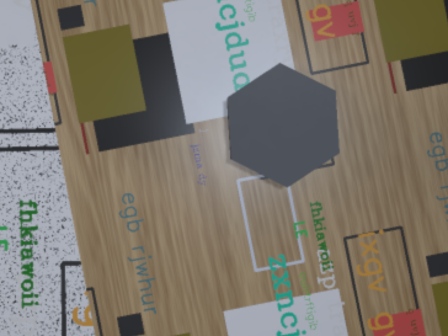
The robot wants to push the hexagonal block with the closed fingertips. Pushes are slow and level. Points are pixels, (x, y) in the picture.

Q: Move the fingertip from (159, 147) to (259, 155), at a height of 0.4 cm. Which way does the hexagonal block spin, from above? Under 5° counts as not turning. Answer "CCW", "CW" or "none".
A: CCW

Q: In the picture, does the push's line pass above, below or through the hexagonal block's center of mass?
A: Below it

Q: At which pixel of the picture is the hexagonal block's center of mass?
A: (281, 125)

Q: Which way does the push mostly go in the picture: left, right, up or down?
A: right
